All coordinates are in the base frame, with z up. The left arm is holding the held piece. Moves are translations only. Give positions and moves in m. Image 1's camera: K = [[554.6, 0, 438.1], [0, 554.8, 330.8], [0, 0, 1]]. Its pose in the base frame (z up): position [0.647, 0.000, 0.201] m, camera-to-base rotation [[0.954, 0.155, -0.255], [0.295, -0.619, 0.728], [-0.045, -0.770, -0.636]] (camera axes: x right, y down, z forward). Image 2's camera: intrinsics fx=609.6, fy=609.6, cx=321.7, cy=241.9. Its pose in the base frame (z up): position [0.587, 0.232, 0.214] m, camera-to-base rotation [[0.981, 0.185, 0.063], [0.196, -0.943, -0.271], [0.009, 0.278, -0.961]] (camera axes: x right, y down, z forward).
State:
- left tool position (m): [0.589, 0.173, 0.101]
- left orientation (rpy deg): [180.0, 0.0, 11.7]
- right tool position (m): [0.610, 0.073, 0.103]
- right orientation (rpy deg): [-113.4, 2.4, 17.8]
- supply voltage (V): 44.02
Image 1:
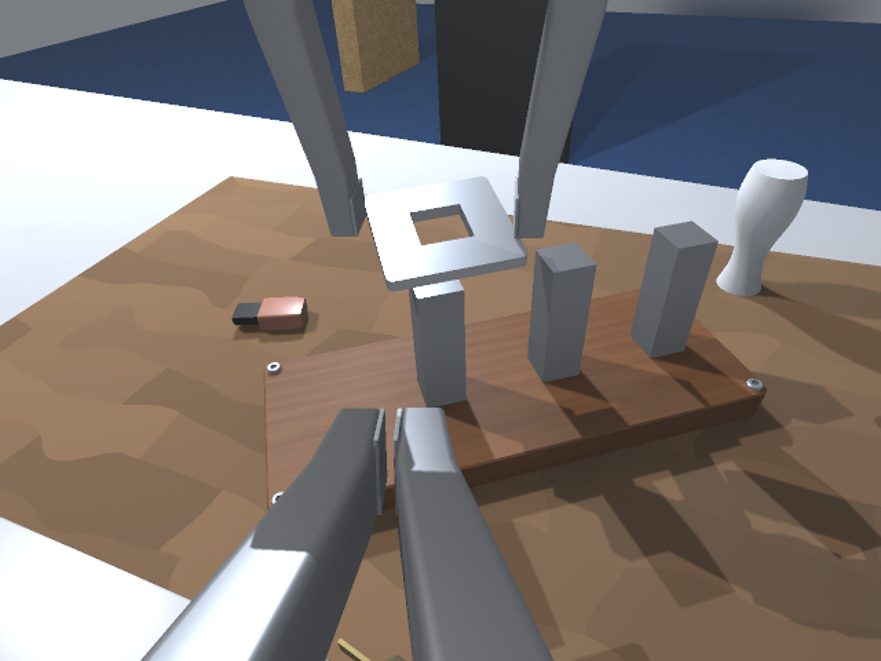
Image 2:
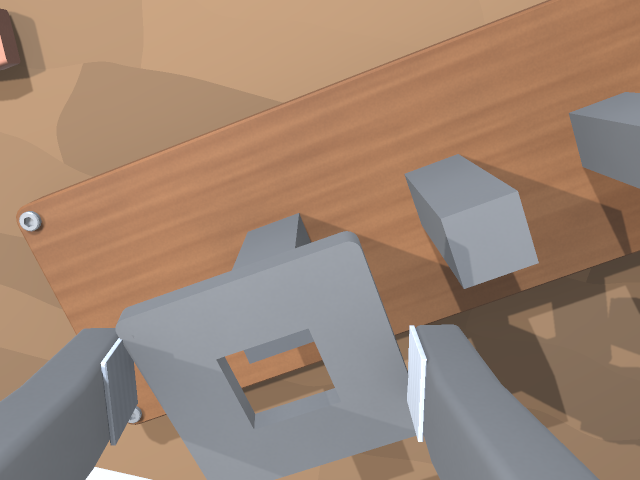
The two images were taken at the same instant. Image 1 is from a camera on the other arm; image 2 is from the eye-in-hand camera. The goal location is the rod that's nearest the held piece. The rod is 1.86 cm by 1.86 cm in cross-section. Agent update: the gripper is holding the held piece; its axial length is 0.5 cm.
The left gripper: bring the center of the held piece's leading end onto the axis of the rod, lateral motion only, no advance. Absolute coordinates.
[0.585, 0.174, 0.101]

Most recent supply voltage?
44.02 V

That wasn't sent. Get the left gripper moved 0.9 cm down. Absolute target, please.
[0.589, 0.173, 0.092]
